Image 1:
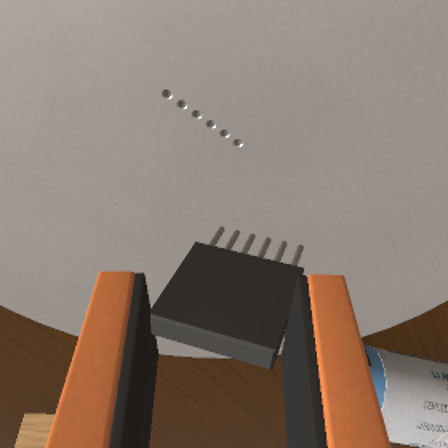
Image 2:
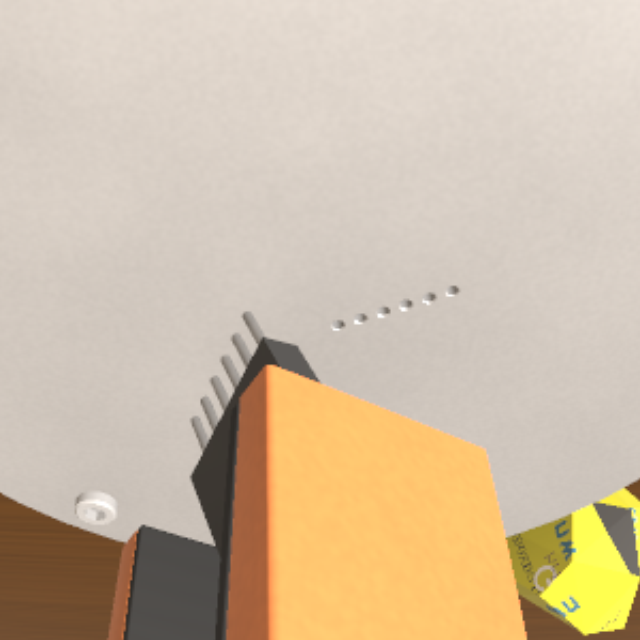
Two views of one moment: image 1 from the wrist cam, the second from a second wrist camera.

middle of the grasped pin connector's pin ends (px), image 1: (260, 237)
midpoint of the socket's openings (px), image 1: (203, 119)
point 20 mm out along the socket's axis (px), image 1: (193, 219)
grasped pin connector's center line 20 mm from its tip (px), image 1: (218, 322)
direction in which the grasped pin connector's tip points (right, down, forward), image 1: [0.34, -0.58, 0.74]
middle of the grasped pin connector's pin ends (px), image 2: (220, 369)
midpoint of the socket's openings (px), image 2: (394, 308)
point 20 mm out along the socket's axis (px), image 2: (416, 460)
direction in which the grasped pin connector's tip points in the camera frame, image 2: [-0.32, -0.63, 0.71]
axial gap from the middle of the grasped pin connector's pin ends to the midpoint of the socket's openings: 8.4 mm
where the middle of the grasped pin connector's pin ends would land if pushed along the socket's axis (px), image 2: (224, 312)
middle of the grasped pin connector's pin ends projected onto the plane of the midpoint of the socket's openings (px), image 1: (260, 200)
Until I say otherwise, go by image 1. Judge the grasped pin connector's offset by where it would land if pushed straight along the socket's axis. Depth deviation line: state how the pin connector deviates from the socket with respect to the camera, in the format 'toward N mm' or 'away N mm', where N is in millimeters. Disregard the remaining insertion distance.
away 15.3 mm
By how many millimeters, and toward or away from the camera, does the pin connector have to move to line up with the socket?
15.3 mm toward the camera.
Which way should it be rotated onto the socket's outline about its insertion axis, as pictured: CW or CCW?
CW
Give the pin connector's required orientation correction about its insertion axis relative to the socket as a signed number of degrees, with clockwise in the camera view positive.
38°
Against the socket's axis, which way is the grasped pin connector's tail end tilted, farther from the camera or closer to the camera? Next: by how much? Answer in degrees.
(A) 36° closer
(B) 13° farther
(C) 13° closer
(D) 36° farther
C
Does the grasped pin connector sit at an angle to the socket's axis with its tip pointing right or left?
right
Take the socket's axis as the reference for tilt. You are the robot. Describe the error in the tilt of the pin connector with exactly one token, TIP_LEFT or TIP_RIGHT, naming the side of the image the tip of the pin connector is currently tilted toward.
TIP_RIGHT
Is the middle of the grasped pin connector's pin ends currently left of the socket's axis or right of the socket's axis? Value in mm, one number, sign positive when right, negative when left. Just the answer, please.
9.1
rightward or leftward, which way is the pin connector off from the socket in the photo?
rightward
